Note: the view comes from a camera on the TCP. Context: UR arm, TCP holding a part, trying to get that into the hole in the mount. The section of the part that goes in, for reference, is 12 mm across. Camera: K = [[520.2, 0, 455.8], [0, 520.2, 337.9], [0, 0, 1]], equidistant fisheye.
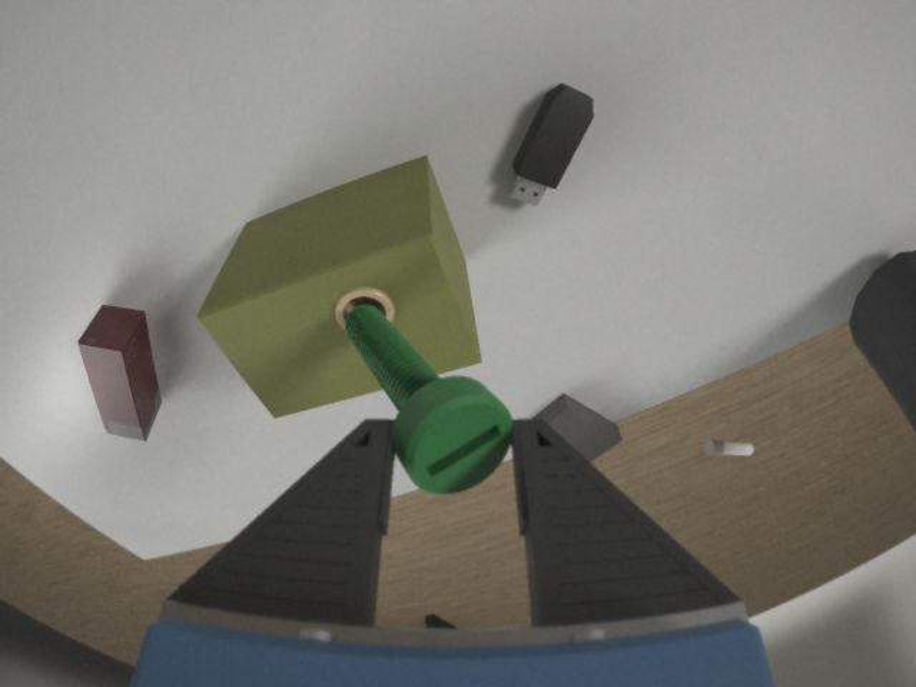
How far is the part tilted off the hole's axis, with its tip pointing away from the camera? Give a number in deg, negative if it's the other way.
18
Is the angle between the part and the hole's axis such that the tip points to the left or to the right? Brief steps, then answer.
Tip at (363, 323)
50 mm back along its center line: (431, 409)
If it were straight, that would be at (350, 463)
The difference has a component of 73.8 px to the right
At about 4.65 px/mm, that's 73.8 / 4.65 = 15.9 mm
Its rear end leans asin(15.9 / 50) = 19° that way, so its tip points to the left
Answer: Left
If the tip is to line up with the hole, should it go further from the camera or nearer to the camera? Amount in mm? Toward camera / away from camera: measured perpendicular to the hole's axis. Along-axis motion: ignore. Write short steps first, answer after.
Tip at (363, 323), hole at (364, 314)
Gap along the axis ≈ 4.0 mm
Pushed straight in, it lands at (364, 314)
Its miss has a component of 0.0 px further from the camera
Scale that way ≈ 2.69 px/mm
Offset = 0.0 / 2.69 = 0.0 mm
Answer: 0.0 mm
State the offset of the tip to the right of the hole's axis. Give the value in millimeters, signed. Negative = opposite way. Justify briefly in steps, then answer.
Tip at (363, 323), hole at (364, 314)
Gap along the axis ≈ 4.0 mm
Pushed straight in, it lands at (364, 314)
Its miss has a component of 0.0 px to the right
Scale that way ≈ 3.36 px/mm
Offset = 0.0 / 3.36 = 0.0 mm
Answer: 0.0
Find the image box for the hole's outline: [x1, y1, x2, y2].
[342, 296, 386, 331]
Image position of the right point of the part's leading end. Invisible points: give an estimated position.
(382, 322)
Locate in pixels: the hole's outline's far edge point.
(362, 331)
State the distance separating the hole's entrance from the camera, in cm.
15.5 cm
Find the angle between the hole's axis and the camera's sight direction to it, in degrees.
37 degrees
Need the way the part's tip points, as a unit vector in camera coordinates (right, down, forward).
[-0.43, -0.39, 0.81]
